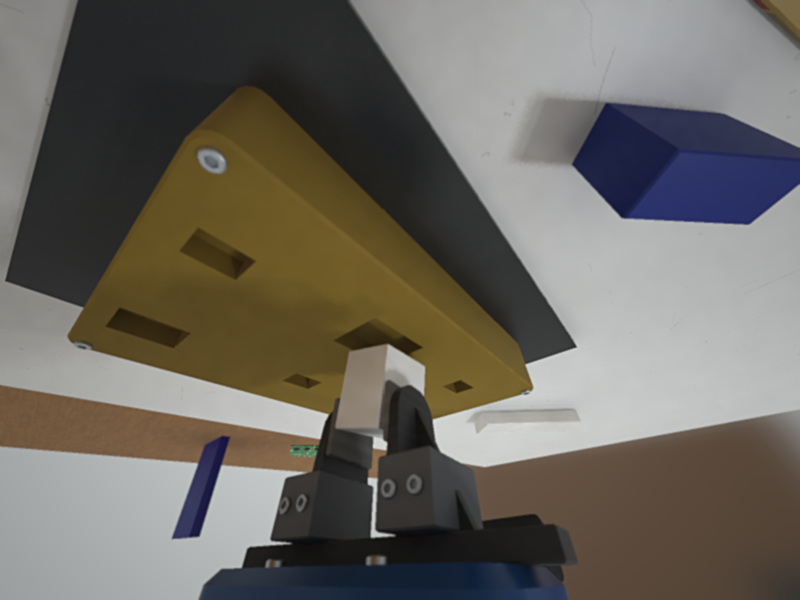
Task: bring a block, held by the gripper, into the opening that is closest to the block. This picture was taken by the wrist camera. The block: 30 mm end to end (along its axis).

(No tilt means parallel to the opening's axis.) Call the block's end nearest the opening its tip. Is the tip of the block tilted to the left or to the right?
The tip is tilted to the right.
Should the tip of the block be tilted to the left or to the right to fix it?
The tip should be tilted to the left.
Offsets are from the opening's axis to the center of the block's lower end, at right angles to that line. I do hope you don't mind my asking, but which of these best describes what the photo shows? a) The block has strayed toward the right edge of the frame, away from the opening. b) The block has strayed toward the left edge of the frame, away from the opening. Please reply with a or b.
a
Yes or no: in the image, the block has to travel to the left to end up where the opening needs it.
Yes
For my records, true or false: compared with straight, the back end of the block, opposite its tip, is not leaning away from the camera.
False
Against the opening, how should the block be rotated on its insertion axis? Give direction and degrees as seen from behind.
Anticlockwise 5°
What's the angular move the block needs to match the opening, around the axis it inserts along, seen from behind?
5 degrees counterclockwise
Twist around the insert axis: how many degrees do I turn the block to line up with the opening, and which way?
5°, counterclockwise
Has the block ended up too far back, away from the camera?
Yes
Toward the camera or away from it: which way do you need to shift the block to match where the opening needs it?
Toward
